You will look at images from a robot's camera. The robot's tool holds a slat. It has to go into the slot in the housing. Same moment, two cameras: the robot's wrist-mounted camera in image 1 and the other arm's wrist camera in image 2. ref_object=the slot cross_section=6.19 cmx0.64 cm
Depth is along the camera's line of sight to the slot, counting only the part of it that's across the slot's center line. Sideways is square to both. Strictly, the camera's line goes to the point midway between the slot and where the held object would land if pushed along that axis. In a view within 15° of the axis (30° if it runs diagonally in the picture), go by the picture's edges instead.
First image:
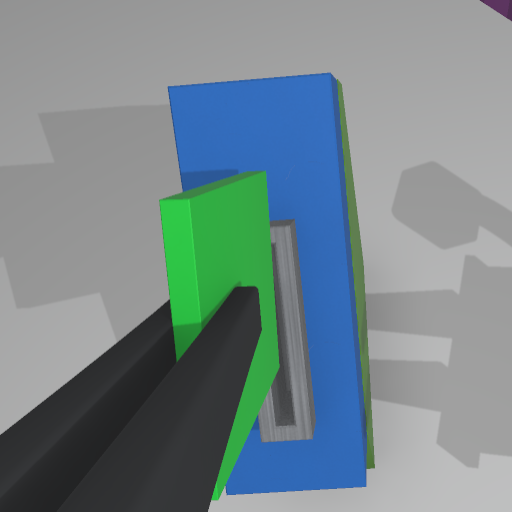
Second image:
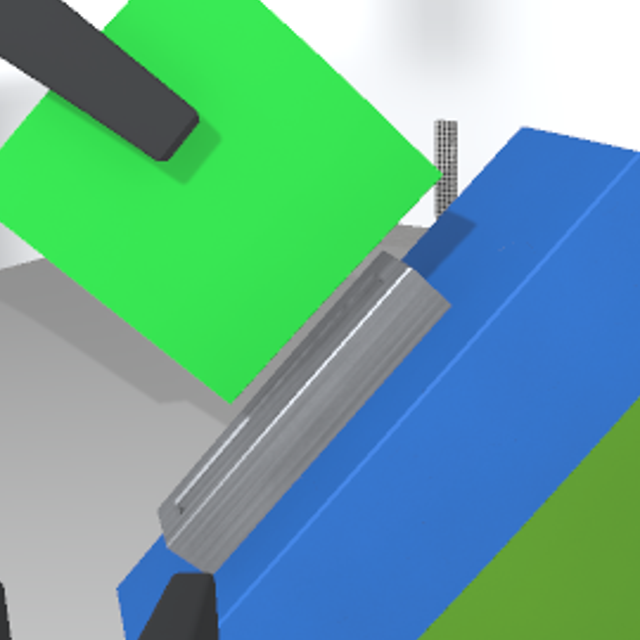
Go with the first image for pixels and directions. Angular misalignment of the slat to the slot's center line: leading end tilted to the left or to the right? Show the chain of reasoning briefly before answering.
Leading end at (263, 272)
10 mm back along its center line: (256, 281)
If it were straight, that would be at (257, 281)
The difference has a component of 1.2 px to the left
At about 3.52 px/mm, that's 1.2 / 3.52 = 0.3 mm
Its tail end leans asin(0.3 / 10) = 2° that way, so its leading end points to the right
Final answer: Right
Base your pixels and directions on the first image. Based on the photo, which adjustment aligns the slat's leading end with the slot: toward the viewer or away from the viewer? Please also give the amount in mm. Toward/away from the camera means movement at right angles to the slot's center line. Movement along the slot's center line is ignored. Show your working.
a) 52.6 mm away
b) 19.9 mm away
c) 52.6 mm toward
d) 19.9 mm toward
The first image: leading end at (263, 272), slot at (274, 339)
The second image: leading end at (332, 286), slot at (275, 394)
Let g be the gap along the axis, d the offset away from the first image's camera, and s the offset to the right in the first image
s ≈ -12.8 mm
In the first image it looks -16.9 mm out along the axis: 0.4 g + 0.92 d + 0.08 s = -16.9
In the second image it looks 4.5 mm out along the axis: 0.93 g + 0.24 d - 0.28 s = 4.5
Solving: g = 6.1 mm, d = -19.9 mm
Final answer: b
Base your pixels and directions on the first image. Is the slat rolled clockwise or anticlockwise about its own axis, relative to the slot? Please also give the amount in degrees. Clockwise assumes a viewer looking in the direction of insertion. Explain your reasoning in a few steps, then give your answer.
Across its leading end, its midline runs from (254, 272) to (273, 272)
Matched to the slot, that would run from (254, 273) to (273, 271)
So it's rolled about 2° clockwise
Final answer: 2° clockwise
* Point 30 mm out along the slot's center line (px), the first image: (256, 380)
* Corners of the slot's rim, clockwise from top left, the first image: (253, 245), (274, 244), (294, 426), (275, 427)
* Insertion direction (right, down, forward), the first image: [0.02, -0.21, 0.98]
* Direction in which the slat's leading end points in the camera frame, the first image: [0.05, -0.21, 0.98]
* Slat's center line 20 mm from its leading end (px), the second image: (258, 220)
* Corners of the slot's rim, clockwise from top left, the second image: (372, 274), (382, 281), (179, 515), (175, 502)
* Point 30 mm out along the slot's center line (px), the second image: (160, 303)
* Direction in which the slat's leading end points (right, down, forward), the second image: [0.71, 0.56, 0.44]
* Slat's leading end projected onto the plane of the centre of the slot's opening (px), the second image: (354, 305)
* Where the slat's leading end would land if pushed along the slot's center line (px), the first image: (267, 267)
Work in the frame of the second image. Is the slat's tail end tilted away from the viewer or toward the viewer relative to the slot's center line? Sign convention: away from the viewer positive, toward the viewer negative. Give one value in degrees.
+2
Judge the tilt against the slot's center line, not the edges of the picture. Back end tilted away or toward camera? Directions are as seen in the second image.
away
